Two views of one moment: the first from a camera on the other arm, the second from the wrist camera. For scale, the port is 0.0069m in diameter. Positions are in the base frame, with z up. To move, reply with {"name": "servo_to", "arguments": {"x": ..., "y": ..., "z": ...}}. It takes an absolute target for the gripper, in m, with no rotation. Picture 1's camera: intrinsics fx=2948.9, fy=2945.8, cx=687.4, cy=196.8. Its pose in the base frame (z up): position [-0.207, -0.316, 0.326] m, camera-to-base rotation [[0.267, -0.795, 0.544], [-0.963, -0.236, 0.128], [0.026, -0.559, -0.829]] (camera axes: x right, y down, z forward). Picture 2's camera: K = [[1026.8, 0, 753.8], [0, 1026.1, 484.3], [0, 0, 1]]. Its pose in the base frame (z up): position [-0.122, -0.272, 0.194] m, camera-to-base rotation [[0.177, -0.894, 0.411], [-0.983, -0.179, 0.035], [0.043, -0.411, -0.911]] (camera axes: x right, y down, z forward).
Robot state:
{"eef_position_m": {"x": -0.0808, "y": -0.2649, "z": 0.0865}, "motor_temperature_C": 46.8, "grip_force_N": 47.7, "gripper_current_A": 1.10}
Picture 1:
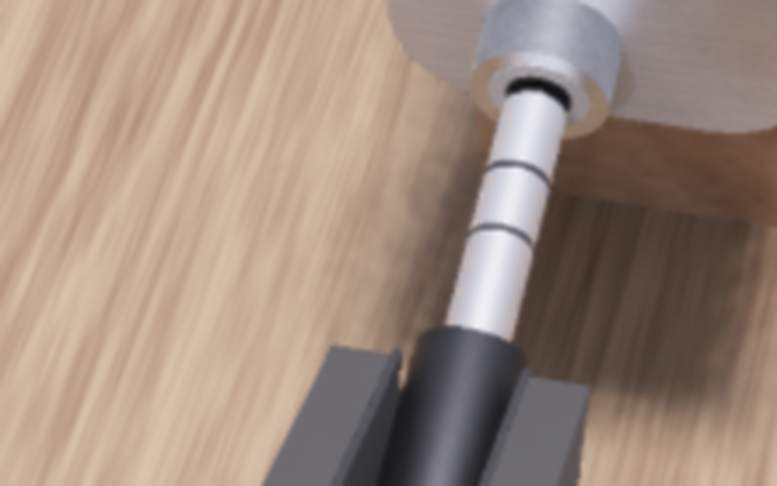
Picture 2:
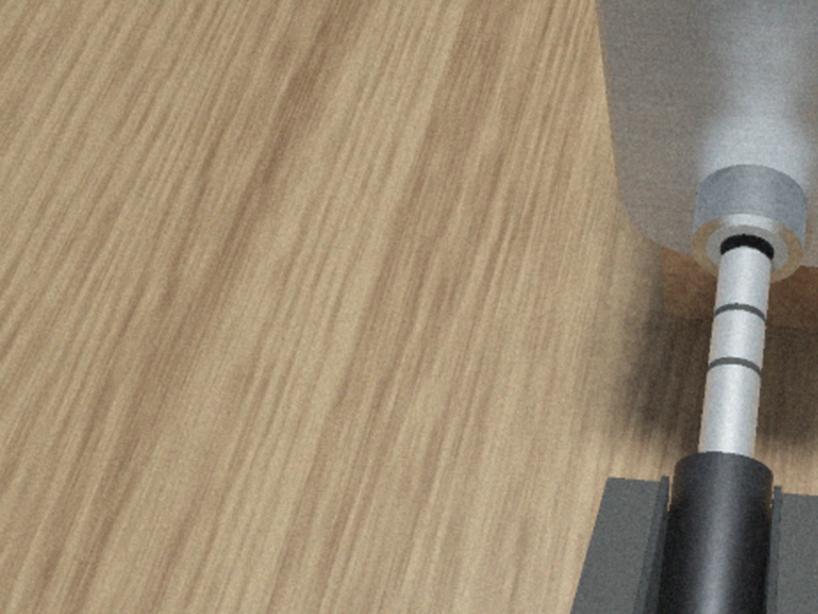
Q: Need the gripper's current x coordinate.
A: -0.0808 m
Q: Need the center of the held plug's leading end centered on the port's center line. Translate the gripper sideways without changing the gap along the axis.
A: {"name": "servo_to", "arguments": {"x": -0.0808, "y": -0.2649, "z": 0.0865}}
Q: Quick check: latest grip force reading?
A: 47.7 N
